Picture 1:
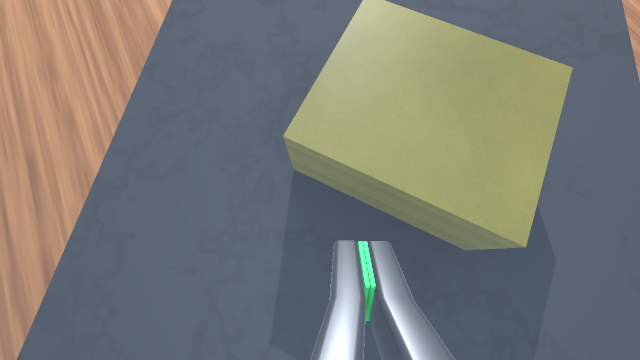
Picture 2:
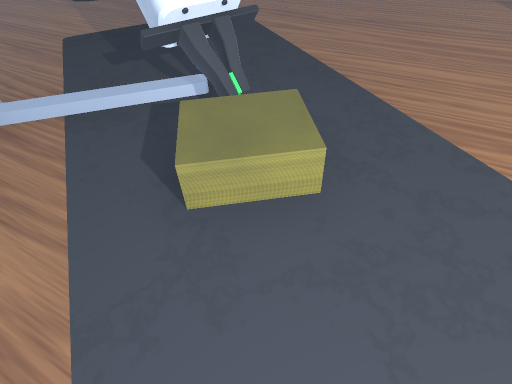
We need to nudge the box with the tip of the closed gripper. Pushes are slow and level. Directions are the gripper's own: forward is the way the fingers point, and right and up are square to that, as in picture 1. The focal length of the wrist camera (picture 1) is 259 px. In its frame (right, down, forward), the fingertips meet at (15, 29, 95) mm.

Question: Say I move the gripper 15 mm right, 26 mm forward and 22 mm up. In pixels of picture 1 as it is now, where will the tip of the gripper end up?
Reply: (395, 171)

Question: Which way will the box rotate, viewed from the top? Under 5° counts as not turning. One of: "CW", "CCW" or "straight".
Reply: straight
